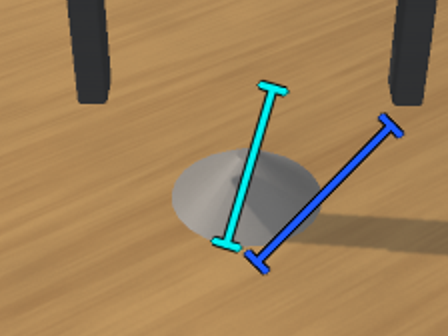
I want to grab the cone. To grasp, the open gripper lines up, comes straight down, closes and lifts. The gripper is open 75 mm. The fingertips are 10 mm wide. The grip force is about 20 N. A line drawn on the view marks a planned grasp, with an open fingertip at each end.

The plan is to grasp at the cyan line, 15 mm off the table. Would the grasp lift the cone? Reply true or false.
false
